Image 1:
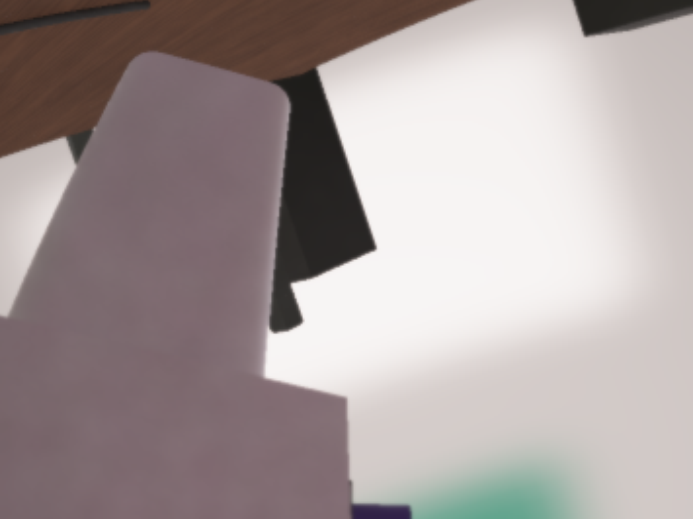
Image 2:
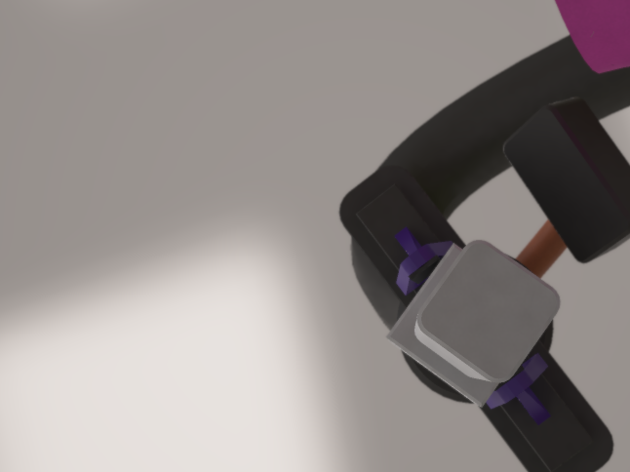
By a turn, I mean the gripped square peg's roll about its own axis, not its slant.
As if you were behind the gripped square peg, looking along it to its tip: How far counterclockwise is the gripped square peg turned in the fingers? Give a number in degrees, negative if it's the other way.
-17
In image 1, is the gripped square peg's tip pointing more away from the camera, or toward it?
away
